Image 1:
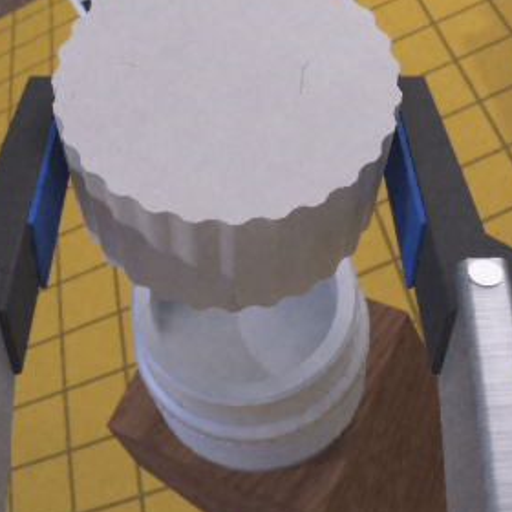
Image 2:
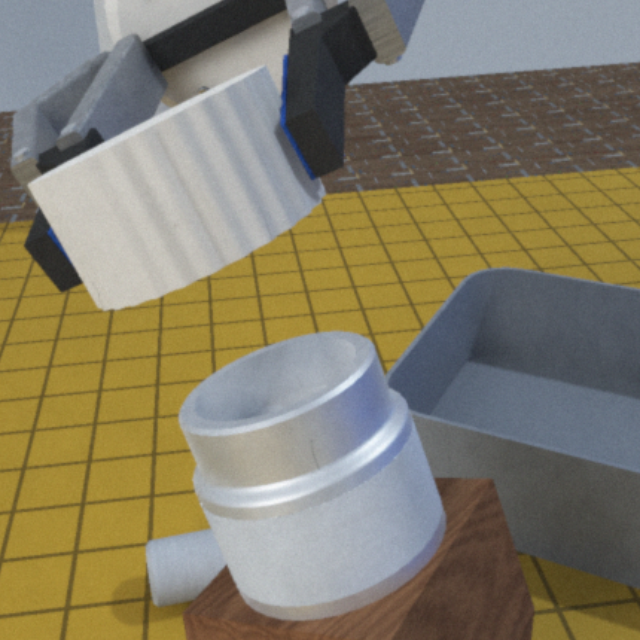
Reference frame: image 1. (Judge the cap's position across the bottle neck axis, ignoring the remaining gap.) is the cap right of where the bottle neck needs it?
yes
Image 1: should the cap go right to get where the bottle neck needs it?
no
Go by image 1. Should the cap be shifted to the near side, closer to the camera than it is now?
Yes
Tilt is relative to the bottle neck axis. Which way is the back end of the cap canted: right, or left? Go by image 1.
It's canted right.
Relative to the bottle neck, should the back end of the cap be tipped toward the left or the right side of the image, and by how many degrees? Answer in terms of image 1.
Toward the left side, 6.0 degrees
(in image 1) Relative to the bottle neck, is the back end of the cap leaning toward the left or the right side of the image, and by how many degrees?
Toward the right side, 6.0 degrees
